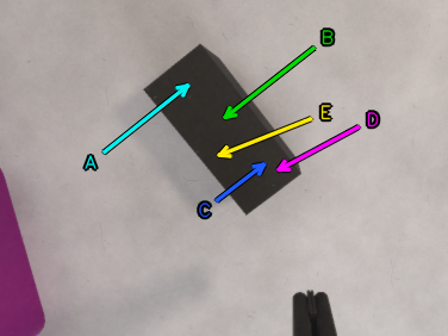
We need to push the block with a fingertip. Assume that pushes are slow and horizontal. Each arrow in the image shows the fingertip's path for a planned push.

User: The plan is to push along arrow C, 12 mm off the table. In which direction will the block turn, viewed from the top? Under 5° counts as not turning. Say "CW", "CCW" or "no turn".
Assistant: CCW
